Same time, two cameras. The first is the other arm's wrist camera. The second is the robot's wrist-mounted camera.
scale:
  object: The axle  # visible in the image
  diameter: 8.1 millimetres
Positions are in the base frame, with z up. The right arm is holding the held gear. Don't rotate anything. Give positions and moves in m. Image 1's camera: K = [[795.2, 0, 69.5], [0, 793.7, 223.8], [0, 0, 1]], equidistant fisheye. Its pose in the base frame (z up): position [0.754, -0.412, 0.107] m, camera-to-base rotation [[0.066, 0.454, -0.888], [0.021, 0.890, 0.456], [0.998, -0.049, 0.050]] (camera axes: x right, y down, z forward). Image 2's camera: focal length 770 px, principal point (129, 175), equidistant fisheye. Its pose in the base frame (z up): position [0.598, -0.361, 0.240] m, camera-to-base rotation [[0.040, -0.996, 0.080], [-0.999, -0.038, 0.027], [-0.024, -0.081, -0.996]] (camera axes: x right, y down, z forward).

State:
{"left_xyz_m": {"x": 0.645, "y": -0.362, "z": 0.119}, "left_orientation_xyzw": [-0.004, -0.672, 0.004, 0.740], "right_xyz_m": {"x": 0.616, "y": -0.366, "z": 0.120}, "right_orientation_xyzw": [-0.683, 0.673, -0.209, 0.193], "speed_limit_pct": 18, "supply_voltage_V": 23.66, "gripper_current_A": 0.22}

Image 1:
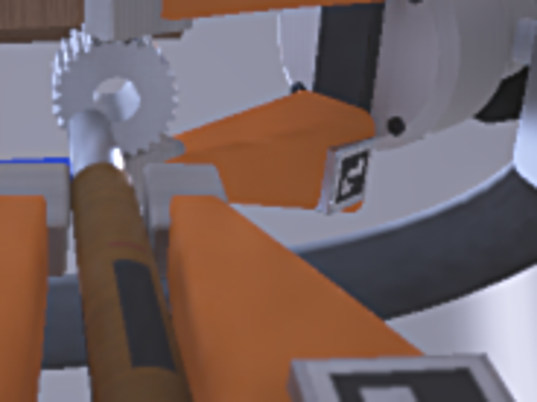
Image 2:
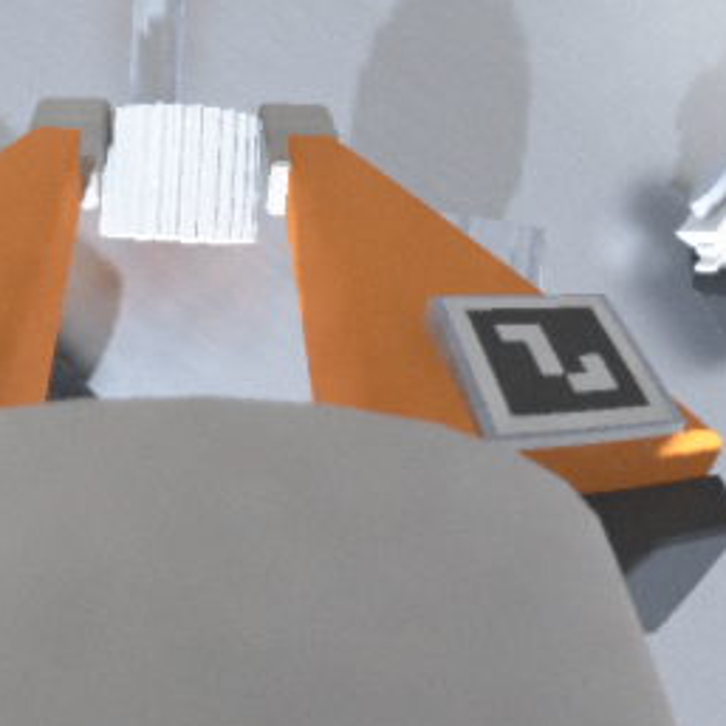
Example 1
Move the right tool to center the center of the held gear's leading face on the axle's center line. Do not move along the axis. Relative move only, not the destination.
{"x": 0.000, "y": 0.005, "z": -0.005}
